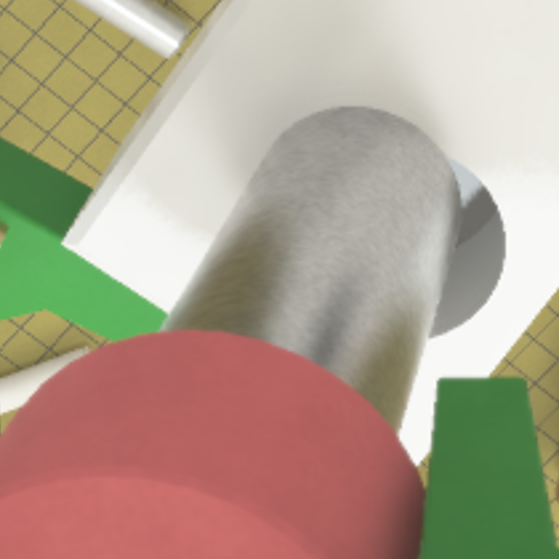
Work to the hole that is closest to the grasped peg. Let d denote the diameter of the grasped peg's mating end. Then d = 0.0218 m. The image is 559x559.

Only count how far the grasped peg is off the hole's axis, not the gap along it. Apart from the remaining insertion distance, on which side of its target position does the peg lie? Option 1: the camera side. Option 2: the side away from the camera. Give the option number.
1
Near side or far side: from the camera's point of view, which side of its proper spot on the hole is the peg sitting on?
Near side
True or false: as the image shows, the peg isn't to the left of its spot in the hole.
False
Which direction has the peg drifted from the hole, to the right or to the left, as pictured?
It has drifted to the left.
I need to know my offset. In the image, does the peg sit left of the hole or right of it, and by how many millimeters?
Left of it, 5.2 mm
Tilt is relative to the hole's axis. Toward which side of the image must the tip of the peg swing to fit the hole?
Left
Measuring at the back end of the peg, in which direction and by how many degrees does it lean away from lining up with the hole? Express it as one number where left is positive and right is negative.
+4°
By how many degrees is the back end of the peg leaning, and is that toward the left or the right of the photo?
4°, toward the left.
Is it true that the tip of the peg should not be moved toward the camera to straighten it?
Yes
